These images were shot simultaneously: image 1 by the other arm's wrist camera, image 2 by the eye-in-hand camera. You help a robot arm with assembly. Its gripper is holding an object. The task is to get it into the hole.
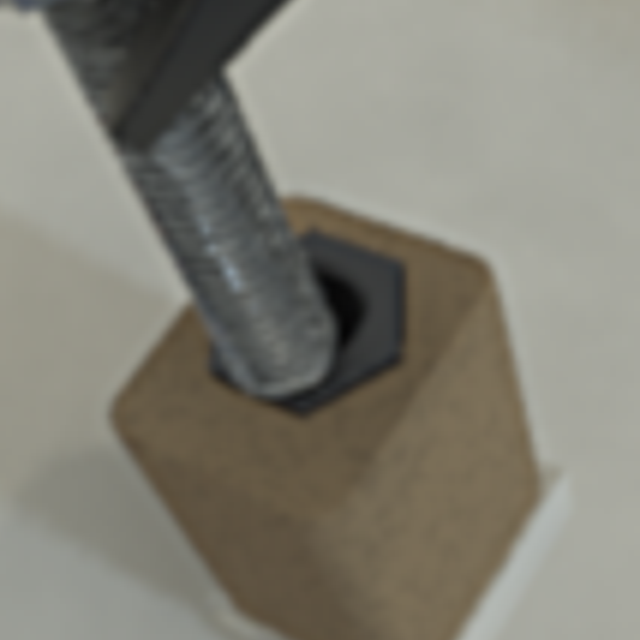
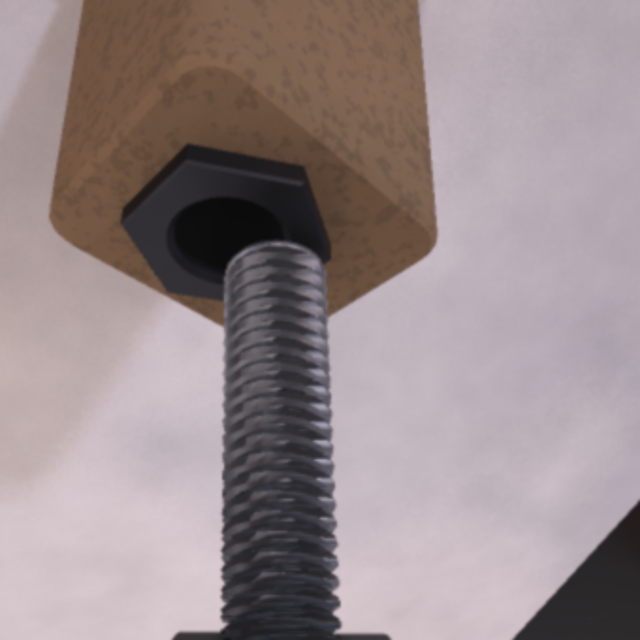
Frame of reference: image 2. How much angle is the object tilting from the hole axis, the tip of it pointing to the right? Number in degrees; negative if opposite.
-1.6
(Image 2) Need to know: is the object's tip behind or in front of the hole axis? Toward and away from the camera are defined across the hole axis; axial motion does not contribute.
Behind
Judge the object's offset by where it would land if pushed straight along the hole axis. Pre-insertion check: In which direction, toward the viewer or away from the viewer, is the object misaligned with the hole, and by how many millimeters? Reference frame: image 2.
Away from the viewer, 3.6 mm
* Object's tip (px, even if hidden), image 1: (281,350)
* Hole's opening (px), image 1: (304,312)
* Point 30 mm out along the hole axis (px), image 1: (246,172)
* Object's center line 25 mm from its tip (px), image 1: (230,240)
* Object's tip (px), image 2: (275,273)
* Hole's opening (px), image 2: (228,244)
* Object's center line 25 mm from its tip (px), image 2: (277,413)
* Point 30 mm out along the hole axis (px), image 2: (220,417)
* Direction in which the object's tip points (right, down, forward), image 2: [-0.02, -0.92, 0.38]
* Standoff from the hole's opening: 2.0 mm
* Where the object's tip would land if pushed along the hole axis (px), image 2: (275,262)
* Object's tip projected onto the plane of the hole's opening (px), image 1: (285,358)
